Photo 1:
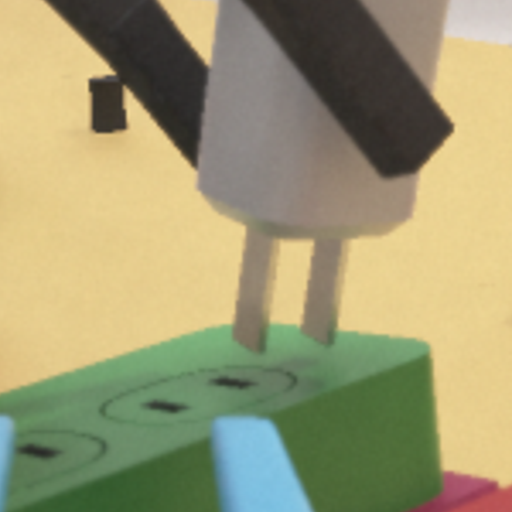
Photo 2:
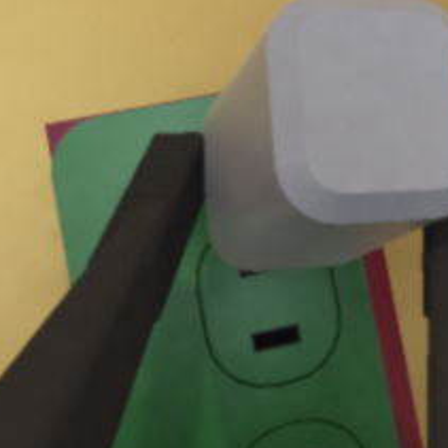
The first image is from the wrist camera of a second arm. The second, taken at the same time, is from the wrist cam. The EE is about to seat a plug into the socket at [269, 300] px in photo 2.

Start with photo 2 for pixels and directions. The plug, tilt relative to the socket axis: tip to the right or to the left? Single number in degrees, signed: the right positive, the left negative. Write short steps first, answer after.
Tip at (256,204)
50 mm back along its center line: (342,133)
If it were straight, that would be at (262,198)
The difference has a component of 80.4 px to the right
At about 8.09 px/mm, that's 80.4 / 8.09 = 9.9 mm
Its tail end leans asin(9.9 / 50) = 11° that way, so its tip points to the left
=> -11
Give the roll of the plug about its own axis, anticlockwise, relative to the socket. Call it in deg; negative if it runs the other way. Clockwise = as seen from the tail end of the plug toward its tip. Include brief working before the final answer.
Across its tip, its midline runs from (253,162) to (260,246)
Matched to the socket, that would run from (248,163) to (265,246)
So it's rolled about 8° clockwise
=> -8
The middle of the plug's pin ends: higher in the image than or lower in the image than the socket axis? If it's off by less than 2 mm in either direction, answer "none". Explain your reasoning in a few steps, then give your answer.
Tip at (256,204), socket at (269,300)
Gap along the axis ≈ 3.4 mm
Pushed straight in, it lands at (256,204)
Its miss has a component of 96.2 px toward the top of the picture
Scale that way ≈ 5.96 px/mm
Offset = 96.2 / 5.96 = 16.1 mm
=> Higher
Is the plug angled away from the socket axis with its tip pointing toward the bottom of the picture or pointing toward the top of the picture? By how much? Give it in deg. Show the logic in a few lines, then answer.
Tip at (256,204)
50 mm back along its center line: (342,133)
If it were straight, that would be at (262,198)
The difference has a component of 66.4 px toward the top of the picture
At about 8.05 px/mm, that's 66.4 / 8.05 = 8.2 mm
Its tail end leans asin(8.2 / 50) = 9° that way, so its tip points toward the bottom of the picture
=> 9° down
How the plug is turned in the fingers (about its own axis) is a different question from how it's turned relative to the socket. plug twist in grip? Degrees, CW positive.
-6°
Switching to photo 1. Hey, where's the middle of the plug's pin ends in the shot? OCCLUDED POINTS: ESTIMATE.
(282,343)
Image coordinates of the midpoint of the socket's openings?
(198,394)
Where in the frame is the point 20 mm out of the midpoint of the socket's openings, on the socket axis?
(180,255)
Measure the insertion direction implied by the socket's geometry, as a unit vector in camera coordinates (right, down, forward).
[0.13, 0.96, 0.24]
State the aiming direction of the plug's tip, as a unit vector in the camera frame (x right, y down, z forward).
[-0.11, 0.94, 0.33]
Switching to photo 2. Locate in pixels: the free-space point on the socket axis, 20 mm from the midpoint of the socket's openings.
(272,310)
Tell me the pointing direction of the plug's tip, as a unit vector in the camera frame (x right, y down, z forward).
[-0.36, 0.27, 0.89]
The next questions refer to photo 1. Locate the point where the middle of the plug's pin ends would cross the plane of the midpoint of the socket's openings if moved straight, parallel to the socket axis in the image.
(285,366)
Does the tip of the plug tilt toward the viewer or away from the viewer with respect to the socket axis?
Away
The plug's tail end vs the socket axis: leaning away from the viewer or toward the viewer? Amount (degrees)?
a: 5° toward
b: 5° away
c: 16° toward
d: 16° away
a
